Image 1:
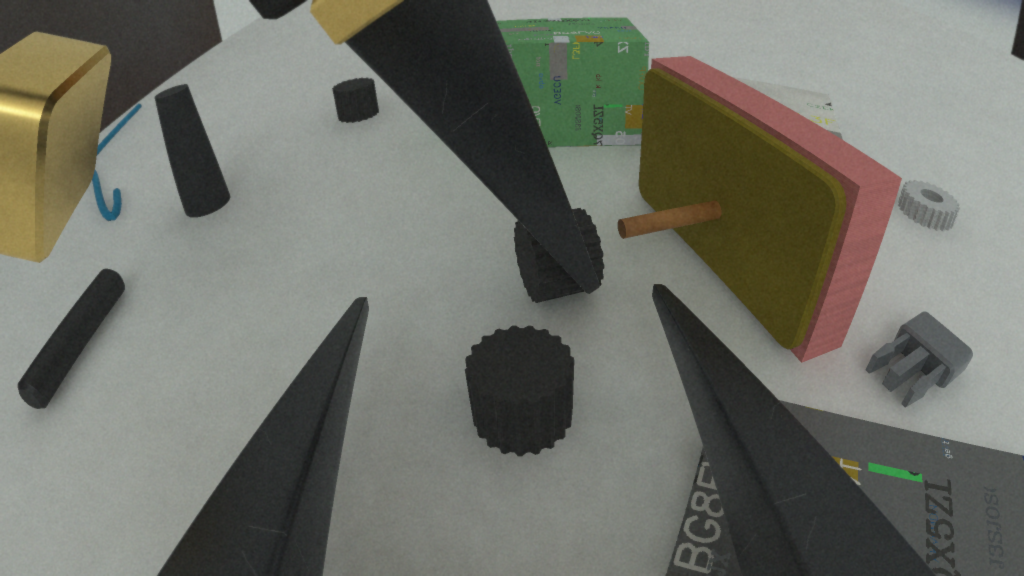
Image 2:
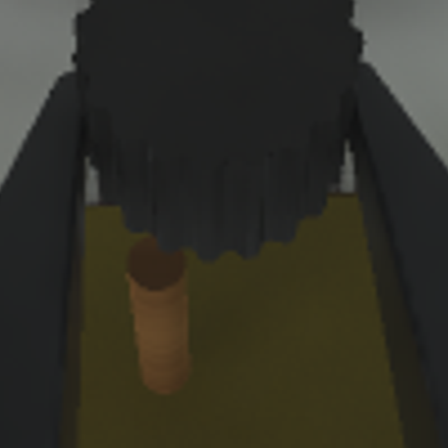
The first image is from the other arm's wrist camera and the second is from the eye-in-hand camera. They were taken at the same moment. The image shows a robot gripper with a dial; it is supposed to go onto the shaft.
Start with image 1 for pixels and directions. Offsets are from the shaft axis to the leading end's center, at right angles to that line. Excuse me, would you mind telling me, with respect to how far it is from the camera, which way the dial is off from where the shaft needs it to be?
Too far from the camera

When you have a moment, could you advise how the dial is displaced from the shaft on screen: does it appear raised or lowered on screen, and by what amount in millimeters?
Lowered, 3.4 mm

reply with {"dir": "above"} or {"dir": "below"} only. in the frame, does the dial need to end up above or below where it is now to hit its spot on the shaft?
{"dir": "above"}
